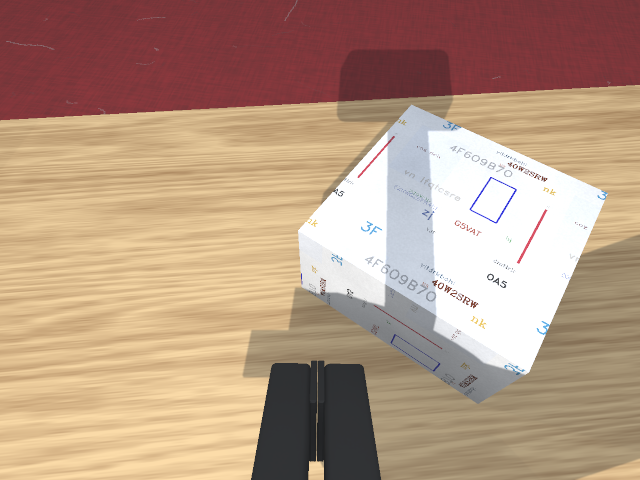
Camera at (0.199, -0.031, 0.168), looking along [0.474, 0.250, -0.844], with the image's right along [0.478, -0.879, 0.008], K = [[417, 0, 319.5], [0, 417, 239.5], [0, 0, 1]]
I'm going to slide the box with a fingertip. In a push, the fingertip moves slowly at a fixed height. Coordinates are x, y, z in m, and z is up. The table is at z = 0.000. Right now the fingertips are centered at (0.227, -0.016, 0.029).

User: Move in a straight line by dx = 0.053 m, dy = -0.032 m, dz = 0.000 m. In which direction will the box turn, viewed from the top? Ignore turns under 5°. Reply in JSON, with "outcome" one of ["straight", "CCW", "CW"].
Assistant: {"outcome": "CCW"}

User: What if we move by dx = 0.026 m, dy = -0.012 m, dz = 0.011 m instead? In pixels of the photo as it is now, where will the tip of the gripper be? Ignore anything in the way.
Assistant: (388, 325)

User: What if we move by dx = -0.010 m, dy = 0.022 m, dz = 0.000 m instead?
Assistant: (244, 382)
